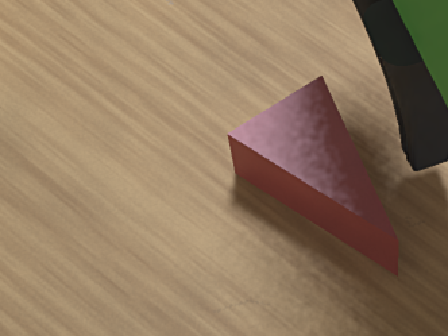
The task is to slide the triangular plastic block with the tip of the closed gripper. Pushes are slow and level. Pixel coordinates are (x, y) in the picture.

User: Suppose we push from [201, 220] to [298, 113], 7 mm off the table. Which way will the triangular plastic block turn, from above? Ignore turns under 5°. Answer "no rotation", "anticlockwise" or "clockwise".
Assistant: clockwise
